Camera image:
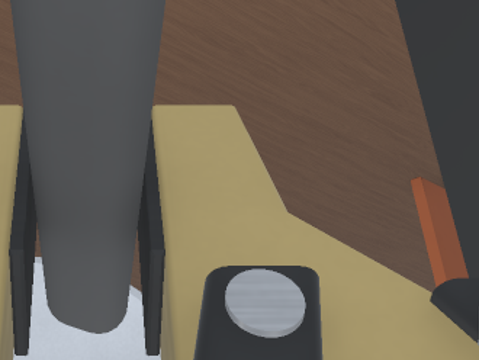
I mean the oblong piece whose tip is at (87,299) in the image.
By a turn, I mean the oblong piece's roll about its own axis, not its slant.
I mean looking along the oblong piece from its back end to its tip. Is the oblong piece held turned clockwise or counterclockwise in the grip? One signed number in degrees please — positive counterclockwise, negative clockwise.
-18
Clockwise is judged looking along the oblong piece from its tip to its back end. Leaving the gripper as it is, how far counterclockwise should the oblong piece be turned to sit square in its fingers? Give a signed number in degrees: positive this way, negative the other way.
-18
